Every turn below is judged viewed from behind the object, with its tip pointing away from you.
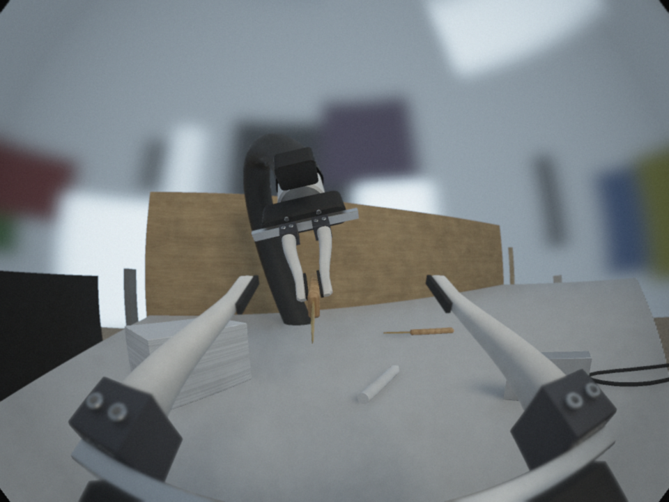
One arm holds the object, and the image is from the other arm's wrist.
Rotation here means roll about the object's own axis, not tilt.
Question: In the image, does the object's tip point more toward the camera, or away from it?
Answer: Toward
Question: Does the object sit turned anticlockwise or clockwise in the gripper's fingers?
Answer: Anticlockwise
